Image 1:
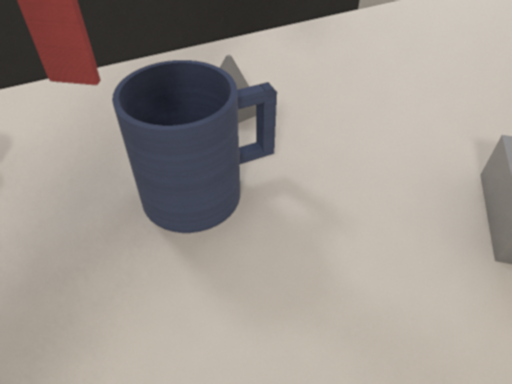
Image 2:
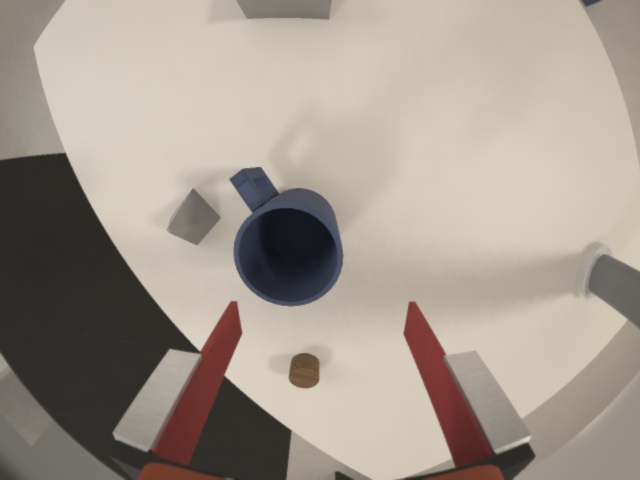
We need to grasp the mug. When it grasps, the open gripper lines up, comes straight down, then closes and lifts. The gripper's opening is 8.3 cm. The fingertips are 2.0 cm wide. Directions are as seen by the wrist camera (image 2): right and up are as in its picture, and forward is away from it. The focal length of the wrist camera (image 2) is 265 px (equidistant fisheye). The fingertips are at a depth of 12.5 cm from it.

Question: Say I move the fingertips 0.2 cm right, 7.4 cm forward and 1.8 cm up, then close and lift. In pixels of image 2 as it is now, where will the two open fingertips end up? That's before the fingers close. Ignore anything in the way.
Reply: [269, 266] and [378, 267]

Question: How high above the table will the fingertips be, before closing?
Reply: 5.5 cm

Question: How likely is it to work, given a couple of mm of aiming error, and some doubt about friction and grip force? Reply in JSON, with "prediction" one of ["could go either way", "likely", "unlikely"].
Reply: {"prediction": "unlikely"}

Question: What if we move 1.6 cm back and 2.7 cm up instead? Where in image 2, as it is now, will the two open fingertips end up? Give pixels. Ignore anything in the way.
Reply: [227, 268] and [420, 268]

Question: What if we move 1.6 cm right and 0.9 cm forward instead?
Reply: [274, 313] and [427, 311]
